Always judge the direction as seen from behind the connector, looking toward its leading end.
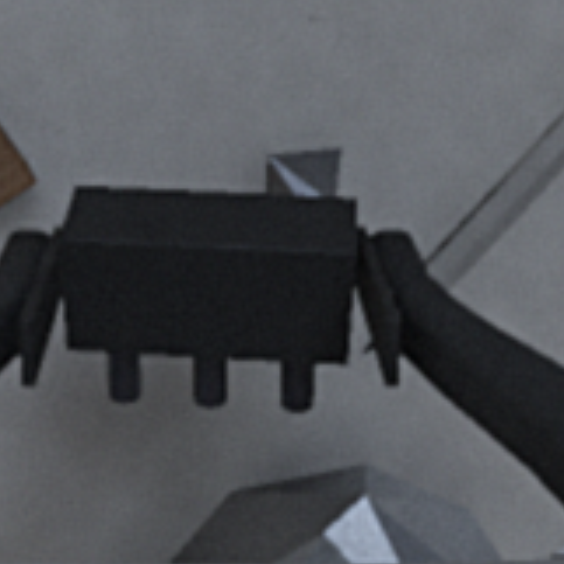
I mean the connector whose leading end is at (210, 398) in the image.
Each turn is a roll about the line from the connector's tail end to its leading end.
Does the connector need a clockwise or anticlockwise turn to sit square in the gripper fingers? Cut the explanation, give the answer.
anticlockwise
